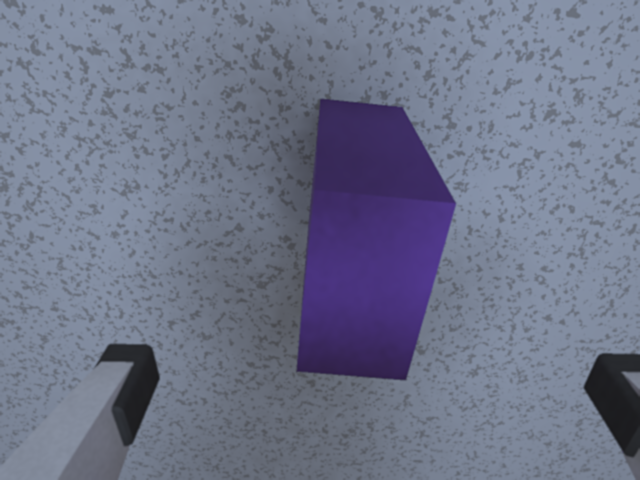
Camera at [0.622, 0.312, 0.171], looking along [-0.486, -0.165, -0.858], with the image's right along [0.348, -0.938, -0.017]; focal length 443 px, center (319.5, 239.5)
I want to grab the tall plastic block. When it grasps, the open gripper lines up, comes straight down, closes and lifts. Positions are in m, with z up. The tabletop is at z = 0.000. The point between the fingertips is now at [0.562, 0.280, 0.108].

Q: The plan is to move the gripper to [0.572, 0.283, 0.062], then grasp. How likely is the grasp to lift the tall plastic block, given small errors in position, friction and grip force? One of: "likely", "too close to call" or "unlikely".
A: likely
